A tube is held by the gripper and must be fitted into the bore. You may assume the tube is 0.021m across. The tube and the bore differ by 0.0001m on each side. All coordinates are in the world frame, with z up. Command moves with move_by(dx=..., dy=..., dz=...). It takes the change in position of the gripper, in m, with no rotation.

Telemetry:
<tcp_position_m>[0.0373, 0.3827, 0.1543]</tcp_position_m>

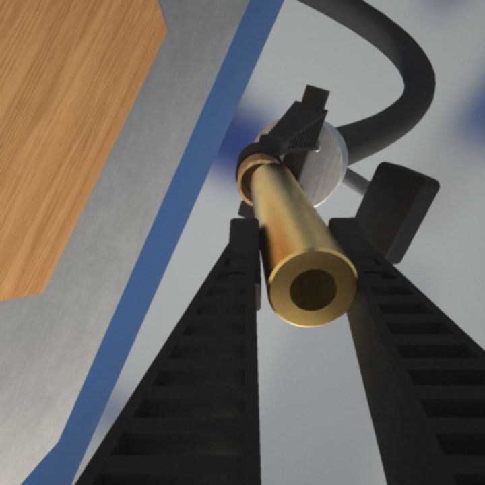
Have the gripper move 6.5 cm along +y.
move_by(dx=0.0000, dy=0.0650, dz=0.0000)
